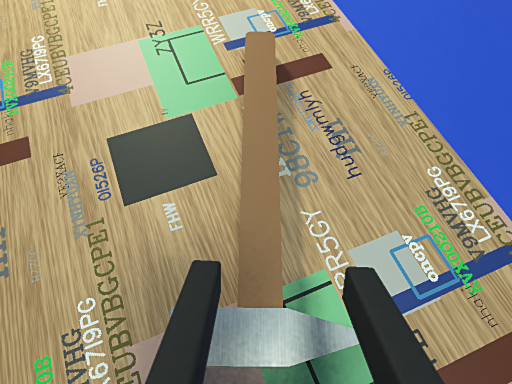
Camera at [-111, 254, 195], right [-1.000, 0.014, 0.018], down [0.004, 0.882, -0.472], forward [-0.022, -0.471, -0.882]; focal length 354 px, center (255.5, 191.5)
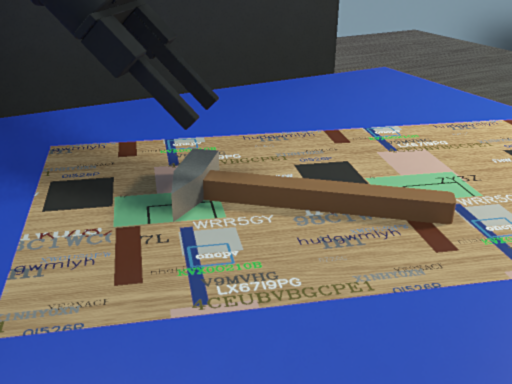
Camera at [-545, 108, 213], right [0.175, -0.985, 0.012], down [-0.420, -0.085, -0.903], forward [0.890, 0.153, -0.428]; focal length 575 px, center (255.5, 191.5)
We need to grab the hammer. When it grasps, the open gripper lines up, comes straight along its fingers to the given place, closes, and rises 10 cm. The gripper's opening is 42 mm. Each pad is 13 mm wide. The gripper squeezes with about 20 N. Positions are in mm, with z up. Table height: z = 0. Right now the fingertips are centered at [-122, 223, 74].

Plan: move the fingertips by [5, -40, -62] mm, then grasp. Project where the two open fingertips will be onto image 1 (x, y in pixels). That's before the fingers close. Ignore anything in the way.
[221, 235] and [297, 238]

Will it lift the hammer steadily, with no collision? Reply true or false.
true

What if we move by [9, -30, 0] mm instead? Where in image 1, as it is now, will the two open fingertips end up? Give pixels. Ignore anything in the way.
[199, 200] and [309, 204]

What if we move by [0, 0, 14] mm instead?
[218, 265] and [354, 270]

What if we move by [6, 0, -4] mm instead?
[204, 280] and [322, 285]

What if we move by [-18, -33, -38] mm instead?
[265, 229] and [352, 233]

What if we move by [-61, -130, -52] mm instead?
[327, 97] and [391, 100]

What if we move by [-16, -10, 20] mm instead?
[270, 227] and [405, 233]
